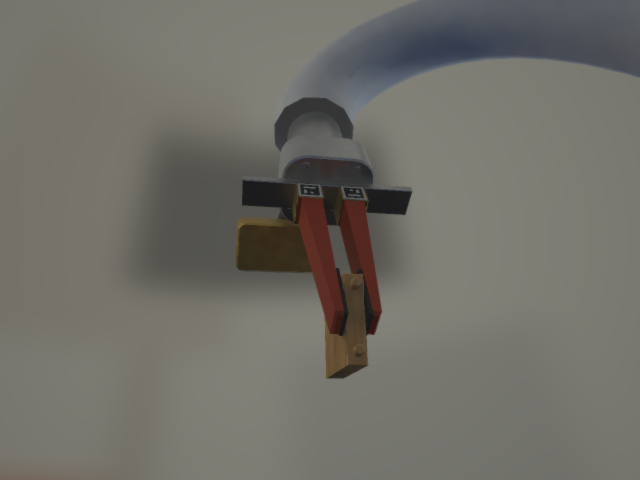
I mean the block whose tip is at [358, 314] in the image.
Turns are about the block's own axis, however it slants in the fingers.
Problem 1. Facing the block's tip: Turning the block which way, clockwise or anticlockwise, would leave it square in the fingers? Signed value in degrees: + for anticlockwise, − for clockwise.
0
